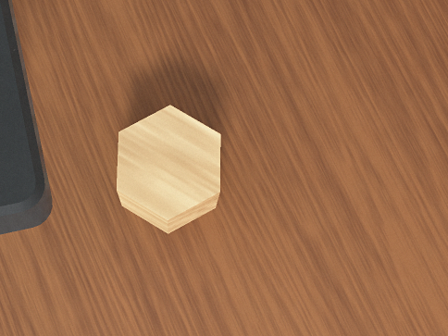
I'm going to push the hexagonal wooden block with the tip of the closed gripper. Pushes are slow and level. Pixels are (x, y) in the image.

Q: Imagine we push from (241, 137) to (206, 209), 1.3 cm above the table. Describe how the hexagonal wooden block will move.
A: It slides, and turns clockwise by about 45° (seen from above).

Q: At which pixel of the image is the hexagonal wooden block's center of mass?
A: (169, 171)

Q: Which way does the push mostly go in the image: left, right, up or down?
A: down
